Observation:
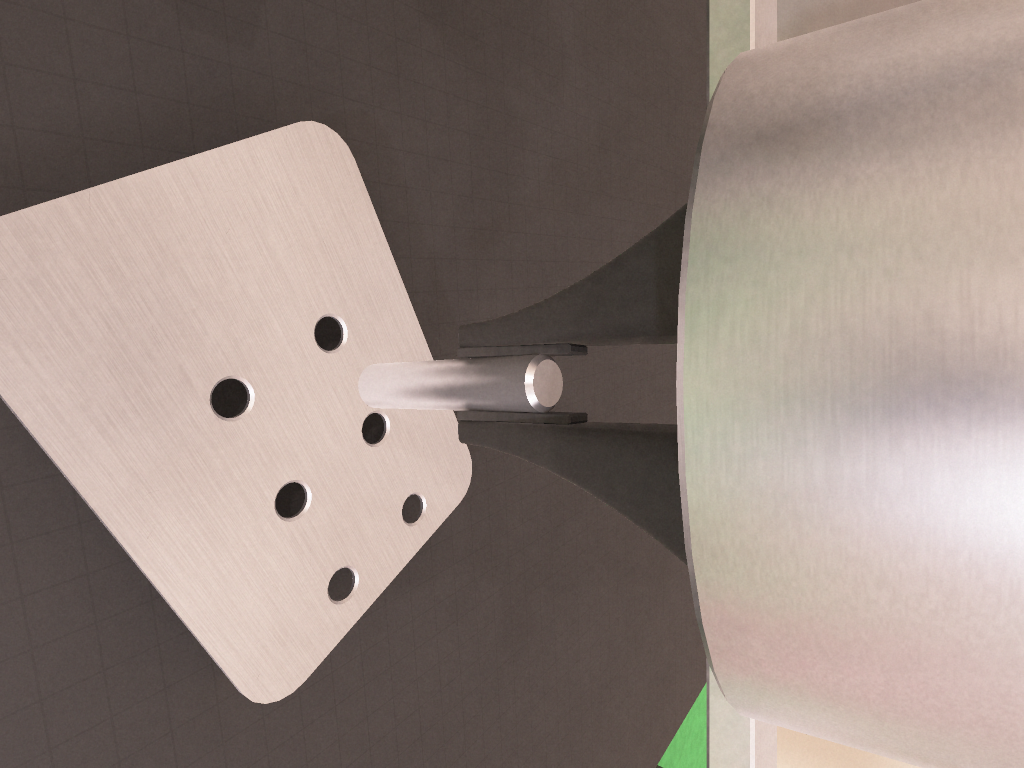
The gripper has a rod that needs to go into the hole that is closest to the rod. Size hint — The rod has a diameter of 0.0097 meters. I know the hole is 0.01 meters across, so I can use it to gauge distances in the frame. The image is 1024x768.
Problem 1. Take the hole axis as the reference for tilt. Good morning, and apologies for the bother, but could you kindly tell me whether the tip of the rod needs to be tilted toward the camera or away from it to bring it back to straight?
Toward

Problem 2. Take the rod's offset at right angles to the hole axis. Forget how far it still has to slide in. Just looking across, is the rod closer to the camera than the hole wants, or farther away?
farther away

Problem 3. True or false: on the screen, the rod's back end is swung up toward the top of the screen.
True

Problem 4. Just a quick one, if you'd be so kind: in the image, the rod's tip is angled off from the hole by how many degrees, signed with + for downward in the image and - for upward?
+3.2°

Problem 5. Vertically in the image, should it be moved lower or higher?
Lower

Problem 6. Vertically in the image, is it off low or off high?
High

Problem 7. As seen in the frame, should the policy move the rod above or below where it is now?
Below
